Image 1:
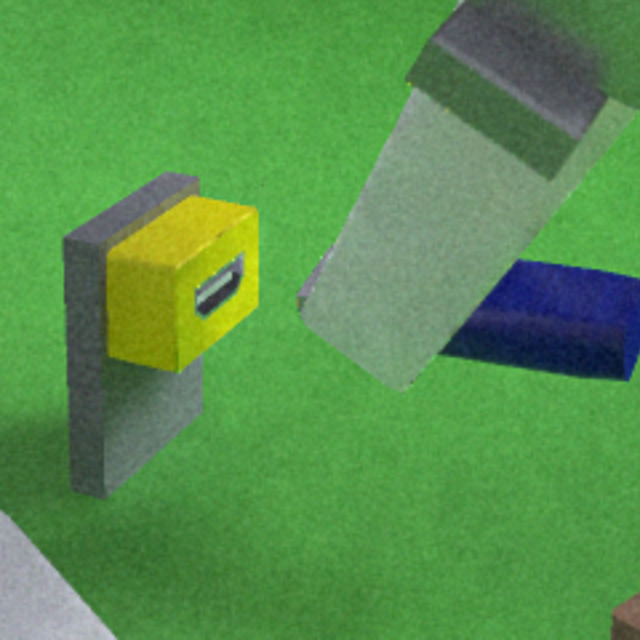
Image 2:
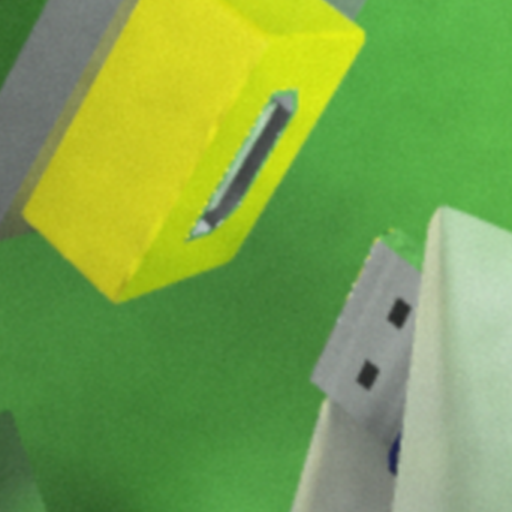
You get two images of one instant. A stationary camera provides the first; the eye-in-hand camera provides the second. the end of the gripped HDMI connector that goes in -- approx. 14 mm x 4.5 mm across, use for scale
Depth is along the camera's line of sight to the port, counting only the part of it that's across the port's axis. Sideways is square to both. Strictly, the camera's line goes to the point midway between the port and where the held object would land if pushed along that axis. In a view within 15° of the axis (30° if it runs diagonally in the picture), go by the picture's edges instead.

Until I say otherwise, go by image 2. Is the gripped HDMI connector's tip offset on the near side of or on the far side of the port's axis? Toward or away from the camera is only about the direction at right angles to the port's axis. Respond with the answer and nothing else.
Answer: Near side
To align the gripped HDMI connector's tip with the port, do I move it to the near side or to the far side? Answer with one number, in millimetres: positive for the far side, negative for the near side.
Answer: 3.7
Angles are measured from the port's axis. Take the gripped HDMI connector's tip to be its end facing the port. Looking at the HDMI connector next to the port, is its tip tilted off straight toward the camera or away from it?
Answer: Its tip is tilted off away from the camera.
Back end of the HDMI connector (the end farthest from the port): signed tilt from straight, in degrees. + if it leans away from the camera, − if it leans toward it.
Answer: -3°
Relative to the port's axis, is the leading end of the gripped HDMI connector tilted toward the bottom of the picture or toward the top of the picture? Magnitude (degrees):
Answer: 2° down
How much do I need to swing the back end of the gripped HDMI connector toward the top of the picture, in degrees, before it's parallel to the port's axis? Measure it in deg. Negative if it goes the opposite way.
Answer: -2
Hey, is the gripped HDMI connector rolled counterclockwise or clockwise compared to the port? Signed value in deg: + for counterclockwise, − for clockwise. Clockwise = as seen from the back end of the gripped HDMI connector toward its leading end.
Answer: 10
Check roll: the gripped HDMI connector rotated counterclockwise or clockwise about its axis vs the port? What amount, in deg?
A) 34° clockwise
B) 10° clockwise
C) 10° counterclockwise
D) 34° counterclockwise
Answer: C
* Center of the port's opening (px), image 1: (219, 288)
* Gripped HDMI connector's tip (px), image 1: (314, 282)
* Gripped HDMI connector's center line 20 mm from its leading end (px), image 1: (448, 302)
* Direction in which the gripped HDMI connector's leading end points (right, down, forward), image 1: [-0.90, -0.06, 0.44]
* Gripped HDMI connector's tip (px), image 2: (357, 298)
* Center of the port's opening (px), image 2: (248, 163)
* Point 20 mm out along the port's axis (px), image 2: (426, 315)
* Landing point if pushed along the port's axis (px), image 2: (215, 175)
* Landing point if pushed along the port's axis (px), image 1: (218, 262)
